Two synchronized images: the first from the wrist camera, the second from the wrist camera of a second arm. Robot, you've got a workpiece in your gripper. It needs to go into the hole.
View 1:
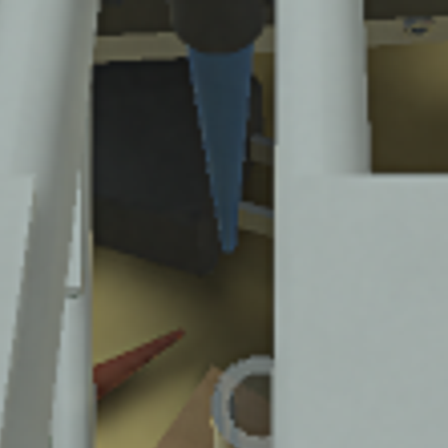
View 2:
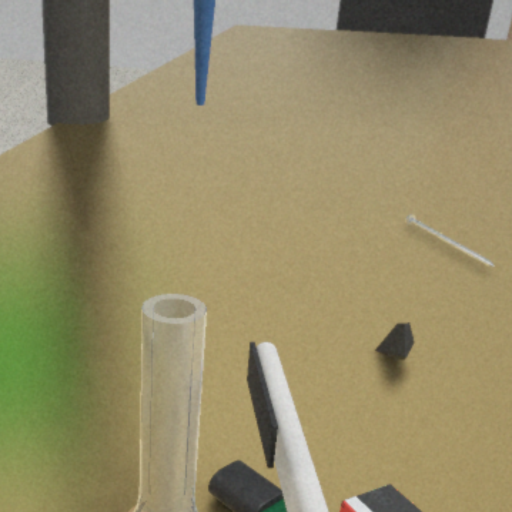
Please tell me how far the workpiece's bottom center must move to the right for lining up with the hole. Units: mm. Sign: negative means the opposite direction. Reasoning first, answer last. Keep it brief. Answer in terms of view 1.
Bottom at (228, 246), hole at (261, 404)
Gap along the axis ≈ 37.0 mm
Pushed straight in, it lands at (238, 398)
Its miss has a component of 23.3 px to the left
Scale that way ≈ 8.41 px/mm
Offset = 23.3 / 8.41 = 2.8 mm
Final answer: +2.8

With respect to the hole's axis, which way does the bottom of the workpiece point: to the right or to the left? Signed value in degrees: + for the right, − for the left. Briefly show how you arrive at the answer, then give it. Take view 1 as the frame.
Bottom at (228, 246)
30 mm back along its center line: (222, 98)
If it were straight, that would be at (219, 98)
The difference has a component of 3.2 px to the right
At about 10.21 px/mm, that's 3.2 / 10.21 = 0.3 mm
Its upper end leans asin(0.3 / 30) = 1° that way, so its bottom points to the left
Final answer: -1

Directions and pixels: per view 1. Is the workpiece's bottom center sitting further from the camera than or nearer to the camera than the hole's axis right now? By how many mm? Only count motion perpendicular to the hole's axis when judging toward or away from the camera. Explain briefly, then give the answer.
View 1: bottom at (228, 246), hole at (261, 404)
View 2: bottom at (200, 104), hole at (174, 308)
Let g be the gap along the axis, d the offset away from view 1's camera, and s the offset to the right in view 1
s ≈ -2.8 mm
In view 1 it looks 16.2 mm out along the axis: 0.41 g + 0.91 d + 0.01 s = 16.2
In view 2 it looks 32.5 mm out along the axis: 0.89 g - 0.46 d - 0.02 s = 32.5
Solving: g = 37.0 mm, d = 1.1 mm
Final answer: Further, 1.1 mm

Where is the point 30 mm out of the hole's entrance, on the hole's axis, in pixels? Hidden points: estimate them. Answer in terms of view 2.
(180, 146)

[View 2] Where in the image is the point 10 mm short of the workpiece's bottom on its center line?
(203, 36)

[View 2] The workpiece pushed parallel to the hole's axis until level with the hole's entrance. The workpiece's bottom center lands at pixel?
(189, 311)
